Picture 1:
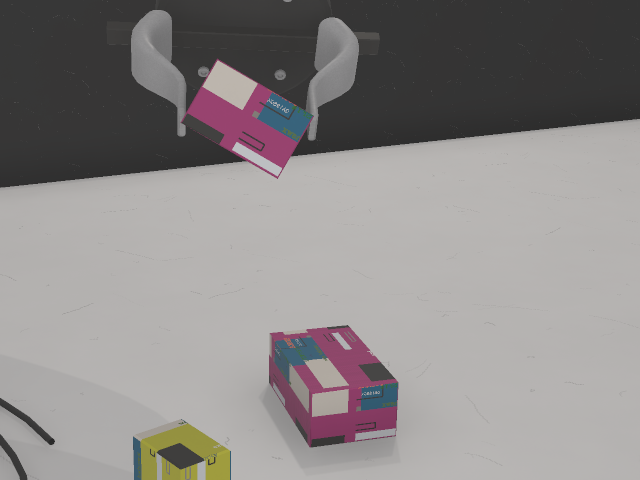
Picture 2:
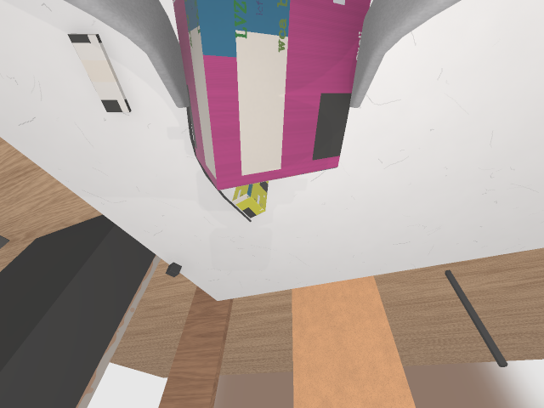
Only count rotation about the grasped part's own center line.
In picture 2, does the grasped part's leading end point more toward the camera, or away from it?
Away
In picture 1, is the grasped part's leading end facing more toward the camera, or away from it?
Toward
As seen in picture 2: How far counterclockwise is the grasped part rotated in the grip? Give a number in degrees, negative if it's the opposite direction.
+28
